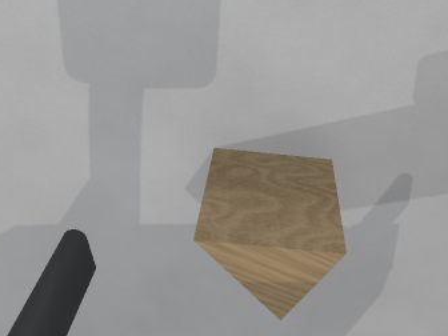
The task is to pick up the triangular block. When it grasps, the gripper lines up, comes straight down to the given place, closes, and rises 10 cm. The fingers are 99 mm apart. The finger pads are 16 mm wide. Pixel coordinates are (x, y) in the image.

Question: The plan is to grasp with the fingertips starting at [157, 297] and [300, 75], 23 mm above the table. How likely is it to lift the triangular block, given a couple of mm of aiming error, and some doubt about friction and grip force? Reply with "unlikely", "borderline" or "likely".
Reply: unlikely
